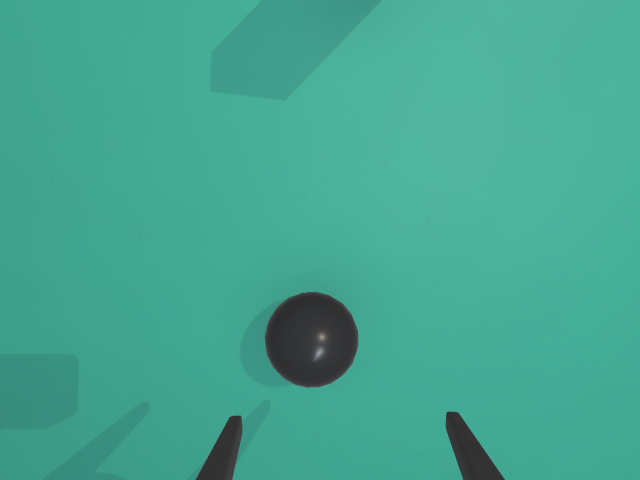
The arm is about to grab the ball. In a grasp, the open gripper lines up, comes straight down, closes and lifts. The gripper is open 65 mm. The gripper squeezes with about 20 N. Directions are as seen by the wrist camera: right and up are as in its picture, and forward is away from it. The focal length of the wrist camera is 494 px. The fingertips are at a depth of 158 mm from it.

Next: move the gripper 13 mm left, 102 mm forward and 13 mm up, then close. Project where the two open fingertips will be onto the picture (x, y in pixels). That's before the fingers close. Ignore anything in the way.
(247, 326) and (370, 324)

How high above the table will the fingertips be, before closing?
29 mm

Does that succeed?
Yes

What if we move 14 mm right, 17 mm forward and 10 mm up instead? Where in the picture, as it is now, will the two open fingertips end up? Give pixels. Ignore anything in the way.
(288, 378) and (473, 374)

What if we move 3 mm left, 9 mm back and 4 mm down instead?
(227, 447) and (442, 443)

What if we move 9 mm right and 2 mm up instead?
(268, 417) and (472, 414)
